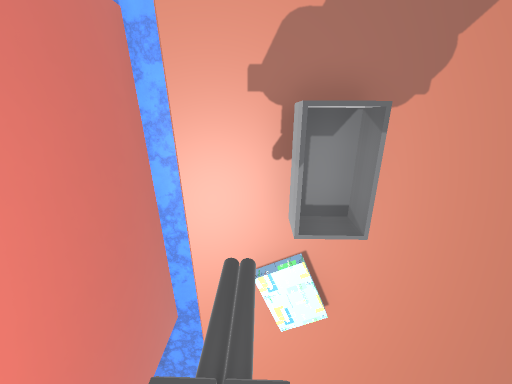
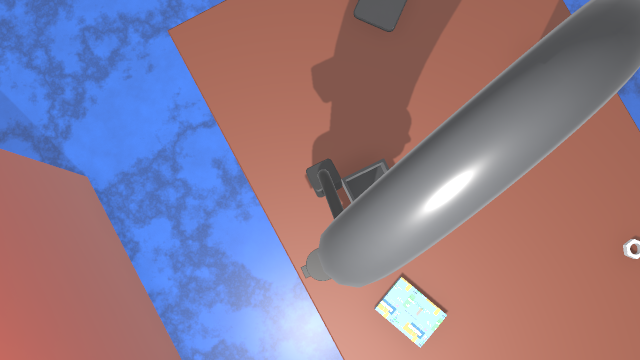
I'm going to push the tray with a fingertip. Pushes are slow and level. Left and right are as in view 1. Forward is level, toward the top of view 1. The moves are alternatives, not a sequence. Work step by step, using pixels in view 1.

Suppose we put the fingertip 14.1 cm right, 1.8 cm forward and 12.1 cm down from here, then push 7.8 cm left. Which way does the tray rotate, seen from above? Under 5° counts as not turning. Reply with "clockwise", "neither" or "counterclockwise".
Center of mass: (329, 169)
Path: (385, 181) to (309, 181)
Looking along the push, its line passes 1.6 cm left of the center of mass.
Pushing on the left turns it clockwise.
Answer: clockwise

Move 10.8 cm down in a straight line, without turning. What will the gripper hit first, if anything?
Path of the gripper's tip: (239, 268) to (248, 201)
Height above the table: 12.5 cm to 1.8 cm
Nothing is in the way.
Answer: Nothing

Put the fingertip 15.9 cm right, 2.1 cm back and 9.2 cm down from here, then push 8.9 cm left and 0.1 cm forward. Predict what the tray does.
Center of mass: (329, 169)
Path: (411, 228) to (319, 227)
Looking along the push, its line passes 5.5 cm left of the center of mass.
Pushing on the left turns it clockwise.
Answer: It slides, and turns clockwise by about 30° (seen from above).
